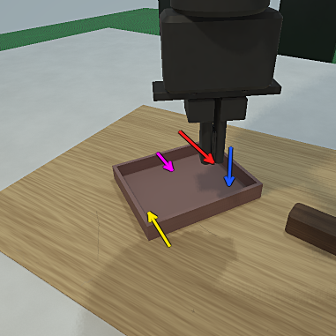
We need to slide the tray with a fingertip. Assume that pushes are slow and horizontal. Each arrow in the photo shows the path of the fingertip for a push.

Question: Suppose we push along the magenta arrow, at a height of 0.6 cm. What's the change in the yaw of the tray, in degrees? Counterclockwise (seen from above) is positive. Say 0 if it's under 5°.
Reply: 0
